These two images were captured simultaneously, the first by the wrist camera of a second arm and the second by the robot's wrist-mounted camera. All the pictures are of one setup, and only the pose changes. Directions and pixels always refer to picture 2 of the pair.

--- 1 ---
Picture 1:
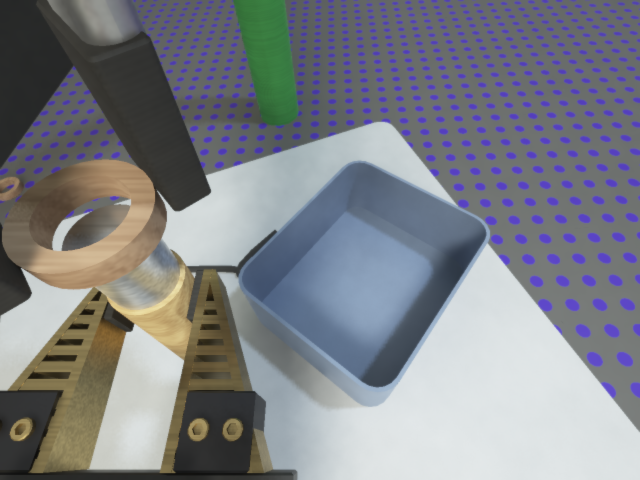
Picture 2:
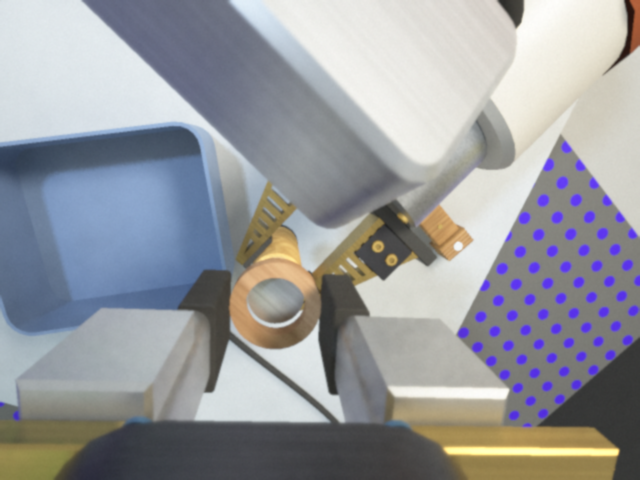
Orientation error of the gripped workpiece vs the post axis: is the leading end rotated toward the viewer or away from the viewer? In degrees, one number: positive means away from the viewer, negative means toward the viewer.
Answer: 0
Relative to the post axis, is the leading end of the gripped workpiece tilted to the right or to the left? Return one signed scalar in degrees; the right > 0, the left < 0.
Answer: 0
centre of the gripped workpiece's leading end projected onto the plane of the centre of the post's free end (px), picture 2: (275, 297)

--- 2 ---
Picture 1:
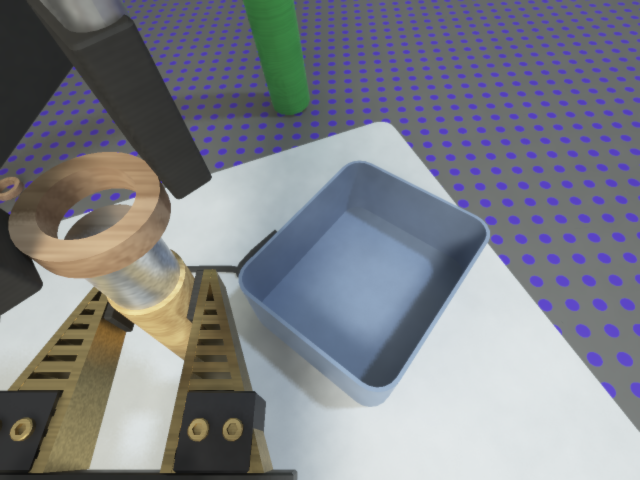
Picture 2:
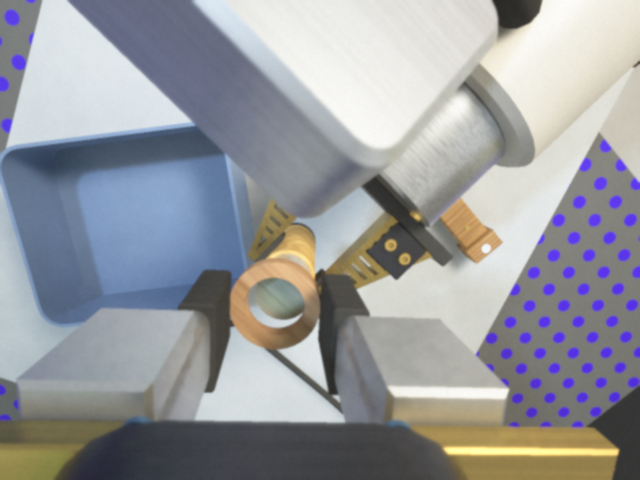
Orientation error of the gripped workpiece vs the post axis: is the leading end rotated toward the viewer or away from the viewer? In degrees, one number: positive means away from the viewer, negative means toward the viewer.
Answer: 0
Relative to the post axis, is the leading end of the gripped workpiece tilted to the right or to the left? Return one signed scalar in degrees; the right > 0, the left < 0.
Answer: +1
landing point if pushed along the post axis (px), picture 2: (277, 297)

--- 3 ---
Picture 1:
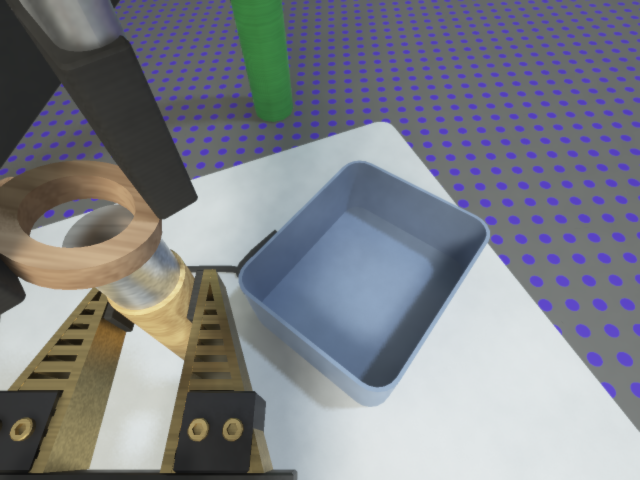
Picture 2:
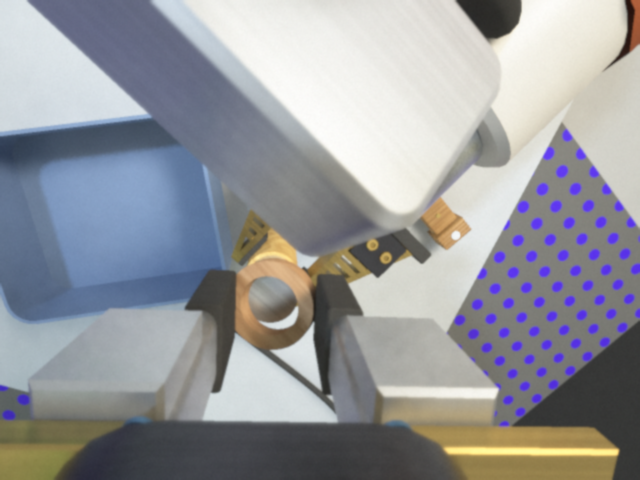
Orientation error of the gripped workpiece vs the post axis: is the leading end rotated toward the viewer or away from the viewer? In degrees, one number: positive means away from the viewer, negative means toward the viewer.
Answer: +6
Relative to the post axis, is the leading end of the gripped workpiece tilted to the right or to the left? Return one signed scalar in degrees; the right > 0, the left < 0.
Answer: +18
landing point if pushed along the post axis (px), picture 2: (275, 295)

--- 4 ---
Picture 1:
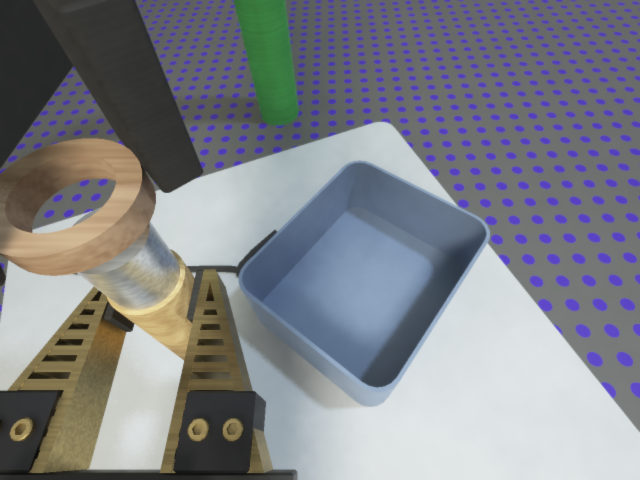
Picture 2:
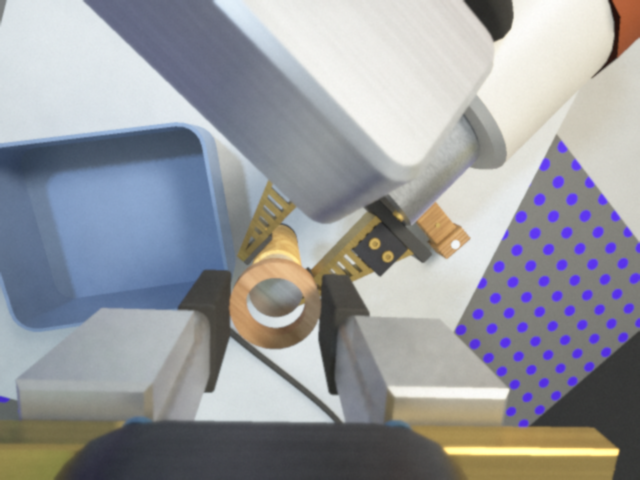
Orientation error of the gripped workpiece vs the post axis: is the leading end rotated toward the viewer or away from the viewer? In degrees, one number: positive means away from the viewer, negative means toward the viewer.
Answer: 0
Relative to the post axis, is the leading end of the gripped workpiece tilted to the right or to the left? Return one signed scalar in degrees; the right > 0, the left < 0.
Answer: 0
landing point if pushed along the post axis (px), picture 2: (276, 291)

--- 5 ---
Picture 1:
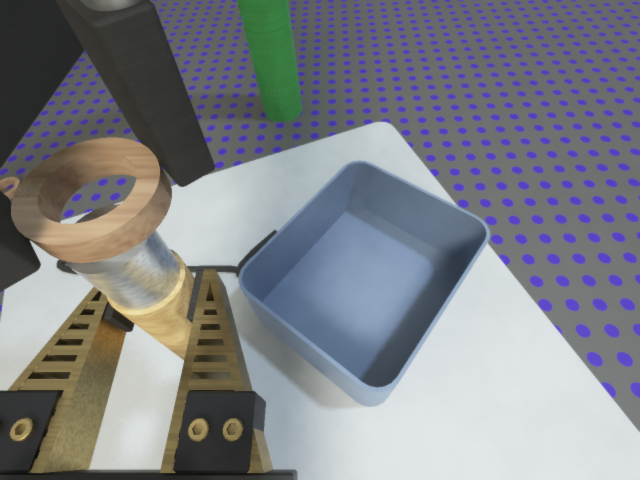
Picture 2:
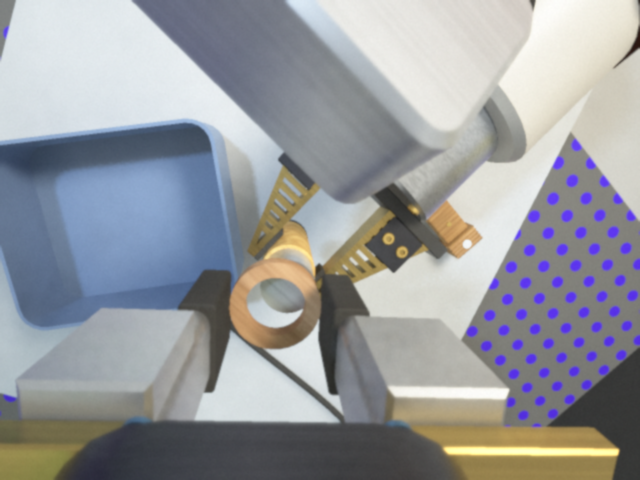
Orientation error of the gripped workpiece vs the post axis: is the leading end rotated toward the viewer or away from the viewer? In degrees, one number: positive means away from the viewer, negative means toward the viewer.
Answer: 0
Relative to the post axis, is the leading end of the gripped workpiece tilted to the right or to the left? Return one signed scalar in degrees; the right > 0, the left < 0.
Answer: -1
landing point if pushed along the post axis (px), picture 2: (276, 295)
